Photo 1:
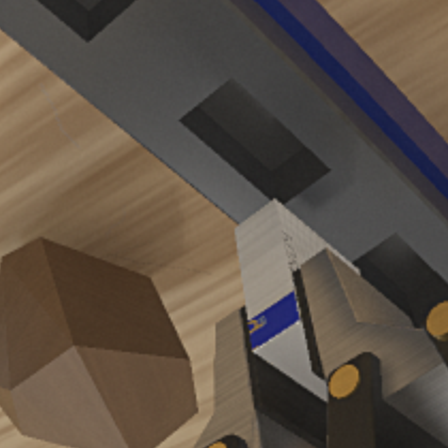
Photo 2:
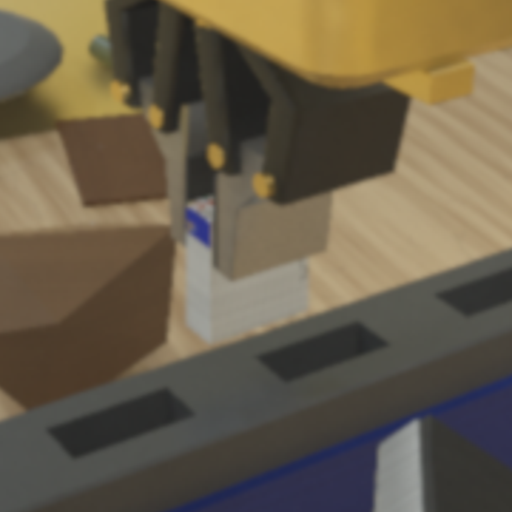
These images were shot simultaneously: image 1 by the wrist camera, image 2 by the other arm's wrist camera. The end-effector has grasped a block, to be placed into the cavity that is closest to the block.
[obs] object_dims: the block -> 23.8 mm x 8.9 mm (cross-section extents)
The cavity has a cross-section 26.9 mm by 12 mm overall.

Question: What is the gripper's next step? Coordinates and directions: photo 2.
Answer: Move the block 16 mm to the right and 5 mm away from the viewer. Then guide it straight in.
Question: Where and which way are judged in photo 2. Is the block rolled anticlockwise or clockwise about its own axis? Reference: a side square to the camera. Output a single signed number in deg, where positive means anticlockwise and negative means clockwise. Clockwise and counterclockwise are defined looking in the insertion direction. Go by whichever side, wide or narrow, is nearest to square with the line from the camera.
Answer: 34
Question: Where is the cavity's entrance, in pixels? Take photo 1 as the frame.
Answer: (257, 146)
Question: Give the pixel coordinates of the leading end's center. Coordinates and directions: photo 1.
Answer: (298, 249)
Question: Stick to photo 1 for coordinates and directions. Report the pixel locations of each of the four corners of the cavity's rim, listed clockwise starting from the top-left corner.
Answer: (177, 120), (232, 77), (331, 170), (279, 208)
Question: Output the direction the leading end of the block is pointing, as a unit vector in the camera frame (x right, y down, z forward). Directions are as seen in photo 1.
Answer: [0.00, -0.60, 0.80]
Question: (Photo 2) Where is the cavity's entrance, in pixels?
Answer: (323, 350)
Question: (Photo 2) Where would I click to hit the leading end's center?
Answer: (248, 318)
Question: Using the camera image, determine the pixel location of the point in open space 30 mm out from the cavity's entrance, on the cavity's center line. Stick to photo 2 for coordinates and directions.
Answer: (326, 223)
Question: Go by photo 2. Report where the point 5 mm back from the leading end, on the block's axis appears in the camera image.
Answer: (248, 296)
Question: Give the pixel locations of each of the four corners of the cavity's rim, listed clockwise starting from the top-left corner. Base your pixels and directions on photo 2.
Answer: (253, 356), (358, 320), (391, 344), (285, 383)
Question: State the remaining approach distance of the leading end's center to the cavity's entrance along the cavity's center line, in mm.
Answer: 10 mm
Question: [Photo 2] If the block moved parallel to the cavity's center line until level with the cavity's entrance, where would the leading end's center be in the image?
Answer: (247, 361)
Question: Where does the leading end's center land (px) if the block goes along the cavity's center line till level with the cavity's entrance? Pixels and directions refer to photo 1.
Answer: (290, 211)
